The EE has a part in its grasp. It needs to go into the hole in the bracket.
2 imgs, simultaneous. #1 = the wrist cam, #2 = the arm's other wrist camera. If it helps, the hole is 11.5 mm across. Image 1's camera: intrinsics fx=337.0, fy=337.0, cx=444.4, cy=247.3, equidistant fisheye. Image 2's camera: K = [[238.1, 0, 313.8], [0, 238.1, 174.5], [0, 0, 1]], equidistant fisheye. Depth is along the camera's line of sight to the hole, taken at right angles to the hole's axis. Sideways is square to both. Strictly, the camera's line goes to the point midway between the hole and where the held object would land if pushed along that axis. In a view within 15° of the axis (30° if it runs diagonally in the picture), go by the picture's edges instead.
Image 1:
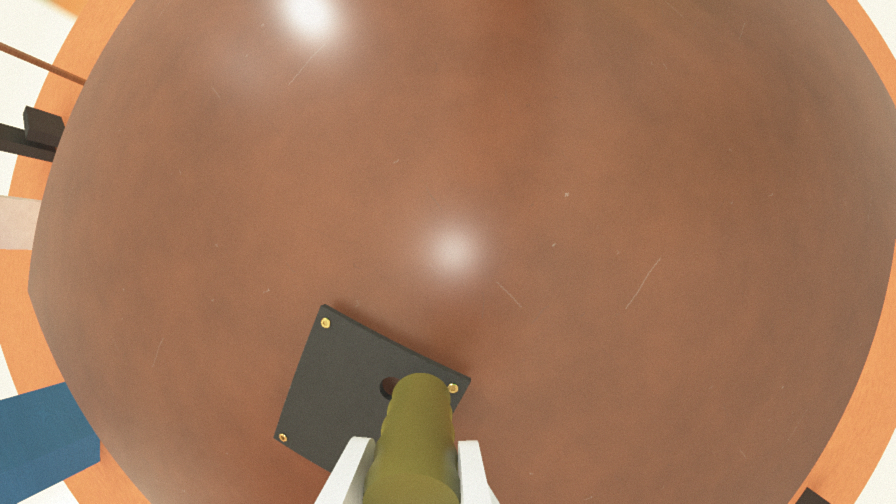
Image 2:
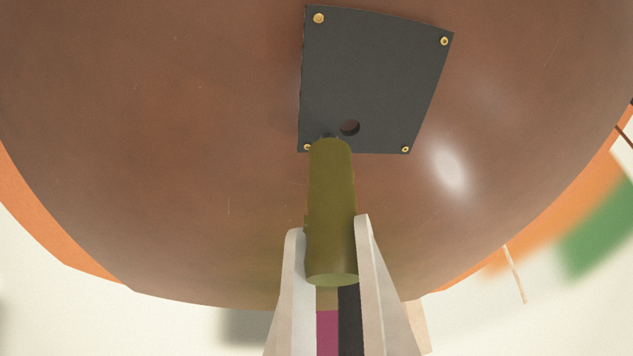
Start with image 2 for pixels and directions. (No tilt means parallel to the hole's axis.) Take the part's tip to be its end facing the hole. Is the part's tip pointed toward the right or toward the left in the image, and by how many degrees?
Toward the right, 6°

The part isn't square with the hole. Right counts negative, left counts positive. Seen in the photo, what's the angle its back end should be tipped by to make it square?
-6°

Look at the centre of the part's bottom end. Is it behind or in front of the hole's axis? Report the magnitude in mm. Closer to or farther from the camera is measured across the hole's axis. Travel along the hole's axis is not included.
3 mm behind

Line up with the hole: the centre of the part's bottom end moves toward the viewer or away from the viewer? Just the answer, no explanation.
toward

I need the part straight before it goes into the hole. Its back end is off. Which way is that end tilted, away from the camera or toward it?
Away from the camera.

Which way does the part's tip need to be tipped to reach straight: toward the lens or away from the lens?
Away from the lens, by 2°.

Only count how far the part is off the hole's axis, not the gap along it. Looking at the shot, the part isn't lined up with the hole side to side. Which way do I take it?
Right

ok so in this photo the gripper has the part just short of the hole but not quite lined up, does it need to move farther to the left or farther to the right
farther to the right
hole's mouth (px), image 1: (392, 389)
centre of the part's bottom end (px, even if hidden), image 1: (422, 389)
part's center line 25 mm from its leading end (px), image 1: (419, 415)
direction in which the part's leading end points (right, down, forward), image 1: [-0.03, 0.05, 1.00]
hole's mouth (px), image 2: (350, 128)
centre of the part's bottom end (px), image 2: (328, 139)
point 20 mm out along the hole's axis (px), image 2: (358, 152)
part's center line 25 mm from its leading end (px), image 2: (330, 175)
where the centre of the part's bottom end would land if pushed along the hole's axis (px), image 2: (328, 137)
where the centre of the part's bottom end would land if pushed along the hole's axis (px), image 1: (422, 387)

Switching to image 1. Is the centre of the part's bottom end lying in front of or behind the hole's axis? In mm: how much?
7 mm in front

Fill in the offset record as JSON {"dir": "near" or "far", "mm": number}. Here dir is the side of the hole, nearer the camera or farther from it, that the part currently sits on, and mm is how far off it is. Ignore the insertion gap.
{"dir": "near", "mm": 7}

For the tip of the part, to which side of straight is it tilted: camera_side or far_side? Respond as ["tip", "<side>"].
["tip", "far_side"]

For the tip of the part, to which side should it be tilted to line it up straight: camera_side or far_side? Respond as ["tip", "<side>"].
["tip", "camera_side"]

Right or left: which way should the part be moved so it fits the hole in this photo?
left

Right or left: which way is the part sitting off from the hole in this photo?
right
